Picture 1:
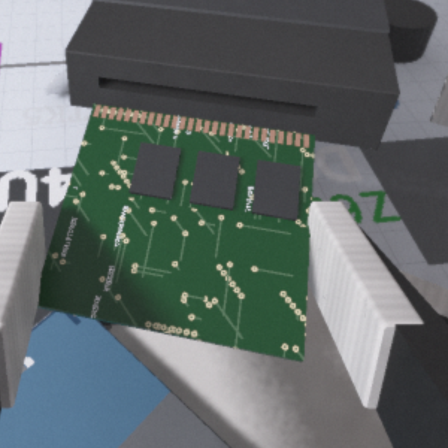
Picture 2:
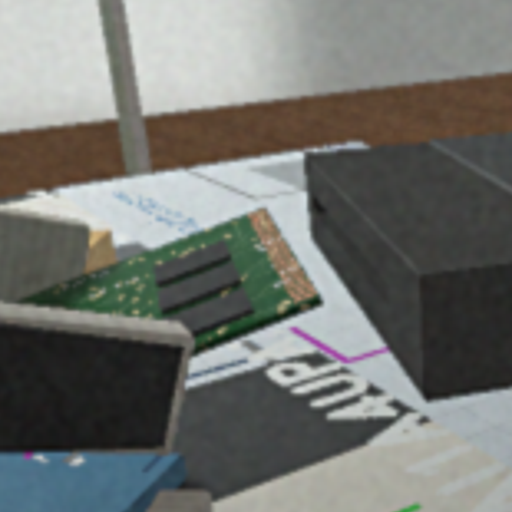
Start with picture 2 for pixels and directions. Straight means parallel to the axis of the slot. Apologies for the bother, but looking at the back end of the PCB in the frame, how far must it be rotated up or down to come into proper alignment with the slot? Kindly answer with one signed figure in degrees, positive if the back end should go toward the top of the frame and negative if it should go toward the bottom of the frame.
+15°
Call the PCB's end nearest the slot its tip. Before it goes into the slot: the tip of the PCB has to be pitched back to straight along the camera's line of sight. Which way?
Away from the lens
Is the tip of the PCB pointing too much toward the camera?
Yes
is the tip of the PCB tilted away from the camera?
no
